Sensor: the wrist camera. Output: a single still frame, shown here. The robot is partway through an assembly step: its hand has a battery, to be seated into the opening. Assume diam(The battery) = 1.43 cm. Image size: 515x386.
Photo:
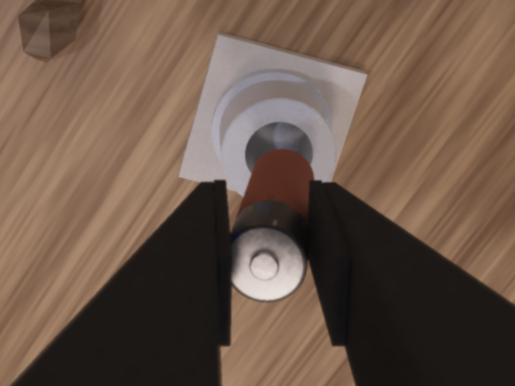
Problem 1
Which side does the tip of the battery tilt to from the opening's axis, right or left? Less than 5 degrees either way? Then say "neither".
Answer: Right

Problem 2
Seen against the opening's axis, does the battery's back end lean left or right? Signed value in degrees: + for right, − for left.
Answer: -8

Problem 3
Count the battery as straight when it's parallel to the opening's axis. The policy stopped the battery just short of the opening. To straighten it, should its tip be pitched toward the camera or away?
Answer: Its tip should be pitched toward the camera.

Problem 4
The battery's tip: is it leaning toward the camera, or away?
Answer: away

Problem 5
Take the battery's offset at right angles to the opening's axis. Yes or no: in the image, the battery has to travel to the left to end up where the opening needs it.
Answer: No

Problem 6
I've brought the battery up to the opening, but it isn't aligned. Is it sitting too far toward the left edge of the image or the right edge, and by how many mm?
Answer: The left edge, 0.6 mm

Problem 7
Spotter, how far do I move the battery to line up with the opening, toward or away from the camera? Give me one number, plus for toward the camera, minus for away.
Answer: +2.1 mm

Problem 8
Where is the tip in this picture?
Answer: (282, 178)

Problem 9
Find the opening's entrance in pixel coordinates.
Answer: (278, 154)

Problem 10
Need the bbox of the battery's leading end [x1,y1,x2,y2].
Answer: [251, 148, 314, 208]

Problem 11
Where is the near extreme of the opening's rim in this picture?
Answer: (270, 123)

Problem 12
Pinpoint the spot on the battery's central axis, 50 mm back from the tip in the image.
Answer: (264, 264)

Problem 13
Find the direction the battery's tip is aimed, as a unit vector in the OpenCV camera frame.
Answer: [0.14, -0.21, 0.97]

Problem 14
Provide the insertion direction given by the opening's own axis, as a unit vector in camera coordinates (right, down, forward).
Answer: [-0.01, -0.28, 0.96]

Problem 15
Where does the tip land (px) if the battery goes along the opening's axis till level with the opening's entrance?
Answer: (278, 163)
